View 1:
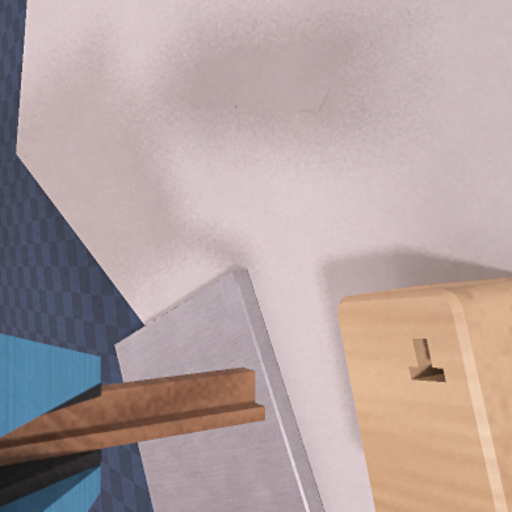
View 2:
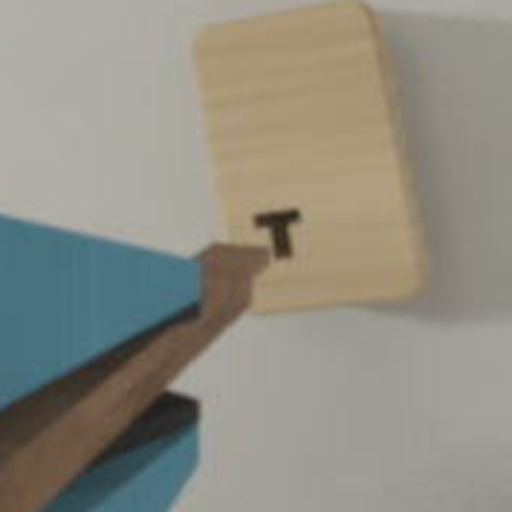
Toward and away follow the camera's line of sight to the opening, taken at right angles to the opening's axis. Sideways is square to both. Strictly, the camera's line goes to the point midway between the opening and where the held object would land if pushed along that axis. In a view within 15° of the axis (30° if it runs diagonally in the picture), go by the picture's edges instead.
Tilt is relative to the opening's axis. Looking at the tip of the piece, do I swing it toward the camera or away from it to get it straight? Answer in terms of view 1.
Toward
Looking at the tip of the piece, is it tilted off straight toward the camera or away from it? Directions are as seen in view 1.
Away
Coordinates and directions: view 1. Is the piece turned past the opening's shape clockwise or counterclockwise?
clockwise
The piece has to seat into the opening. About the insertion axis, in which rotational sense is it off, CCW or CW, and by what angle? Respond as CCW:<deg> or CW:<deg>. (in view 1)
CW:11
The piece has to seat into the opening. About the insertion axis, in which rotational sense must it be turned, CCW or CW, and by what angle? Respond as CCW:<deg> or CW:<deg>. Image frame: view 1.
CCW:11
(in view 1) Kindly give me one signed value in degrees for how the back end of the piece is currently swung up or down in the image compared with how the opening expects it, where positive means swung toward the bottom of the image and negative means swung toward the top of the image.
-2°
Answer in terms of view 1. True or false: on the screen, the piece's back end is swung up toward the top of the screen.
True
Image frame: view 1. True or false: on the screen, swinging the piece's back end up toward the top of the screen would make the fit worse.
True
